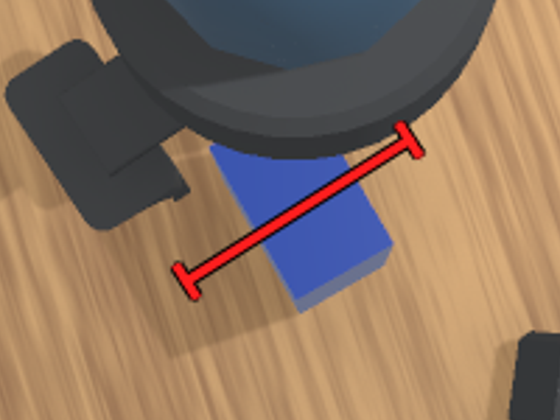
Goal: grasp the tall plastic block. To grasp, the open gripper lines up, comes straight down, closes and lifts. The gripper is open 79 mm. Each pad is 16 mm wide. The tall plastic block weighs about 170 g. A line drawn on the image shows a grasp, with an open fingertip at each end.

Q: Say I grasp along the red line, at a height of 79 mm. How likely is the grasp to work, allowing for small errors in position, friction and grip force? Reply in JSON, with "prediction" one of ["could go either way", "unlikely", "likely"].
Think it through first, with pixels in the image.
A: Open fingertips: (186, 281) and (409, 139)
Way in: clear.
The fingers overlap it by 42 mm from their tips.
Width at the pads: 32 mm
Once gripped, the pads press on it head-on.
Weight: about 170 g
Center of mass: (302, 210), 1 mm horizontally from the middle of where it's gripped
The pads can hold that.
Answer: {"prediction": "likely"}
